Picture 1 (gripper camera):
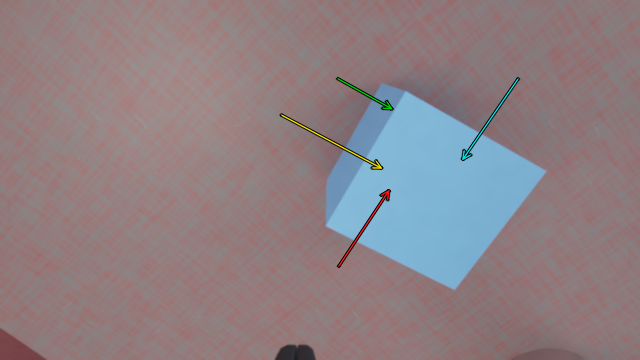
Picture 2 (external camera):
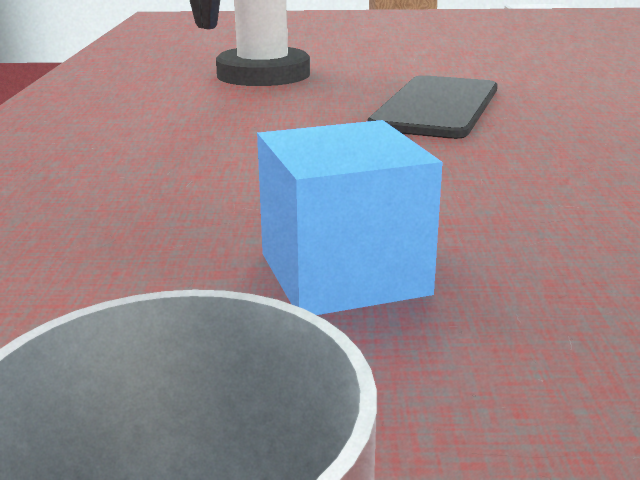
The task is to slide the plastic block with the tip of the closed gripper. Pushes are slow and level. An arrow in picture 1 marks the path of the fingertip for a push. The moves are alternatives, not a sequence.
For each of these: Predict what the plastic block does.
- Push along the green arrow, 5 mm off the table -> It slides, and turns clockwise by about 25° (seen from above).
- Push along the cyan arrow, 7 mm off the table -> It slides, and turns clockwise by about 20° (seen from above).
